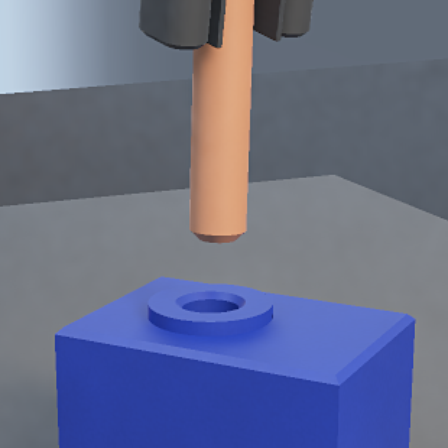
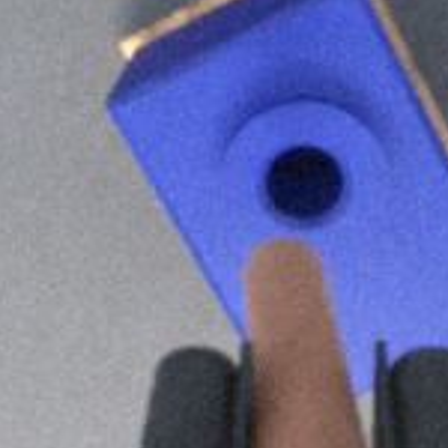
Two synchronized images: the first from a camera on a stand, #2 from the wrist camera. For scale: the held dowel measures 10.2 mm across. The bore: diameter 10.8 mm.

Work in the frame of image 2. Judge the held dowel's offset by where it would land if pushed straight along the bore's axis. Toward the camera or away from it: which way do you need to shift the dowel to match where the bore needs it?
Toward

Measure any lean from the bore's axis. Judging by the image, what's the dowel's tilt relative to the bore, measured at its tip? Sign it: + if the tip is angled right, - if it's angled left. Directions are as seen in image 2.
-3°

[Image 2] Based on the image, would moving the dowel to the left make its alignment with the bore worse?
Yes

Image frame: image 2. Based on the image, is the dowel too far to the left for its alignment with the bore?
Yes

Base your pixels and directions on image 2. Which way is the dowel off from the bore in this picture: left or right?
left
